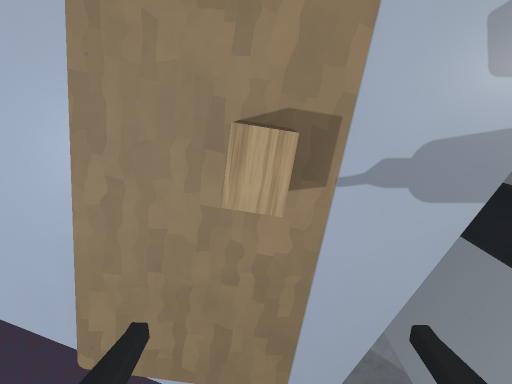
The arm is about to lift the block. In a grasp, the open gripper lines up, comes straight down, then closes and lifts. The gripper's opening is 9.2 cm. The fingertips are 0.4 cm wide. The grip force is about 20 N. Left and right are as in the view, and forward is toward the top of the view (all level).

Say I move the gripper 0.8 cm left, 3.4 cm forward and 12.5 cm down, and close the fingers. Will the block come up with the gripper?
Yes.
